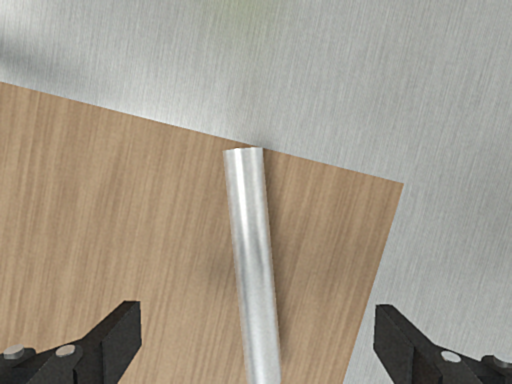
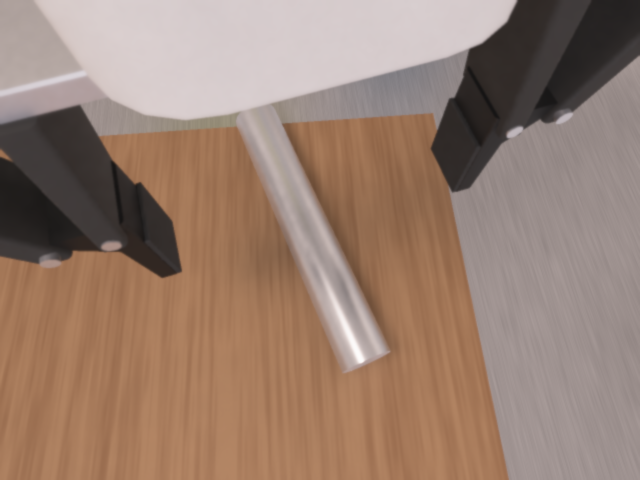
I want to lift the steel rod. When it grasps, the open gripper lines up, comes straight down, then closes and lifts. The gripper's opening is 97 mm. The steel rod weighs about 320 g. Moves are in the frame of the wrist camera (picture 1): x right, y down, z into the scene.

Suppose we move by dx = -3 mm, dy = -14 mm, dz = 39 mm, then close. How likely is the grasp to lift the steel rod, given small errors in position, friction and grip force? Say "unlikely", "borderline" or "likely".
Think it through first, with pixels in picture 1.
Open fingertips: (164, 265) and (339, 268)
Their height above the table: 7 mm
Way in: clear.
The fingers overlap it by 14 mm from their tips.
Width at the pads: 21 mm
Once gripped, the pads press on it head-on.
Weight: about 320 g
Center of mass: (253, 267), 1 mm horizontally from the middle of where it's gripped
The pads can hold that.
Answer: likely
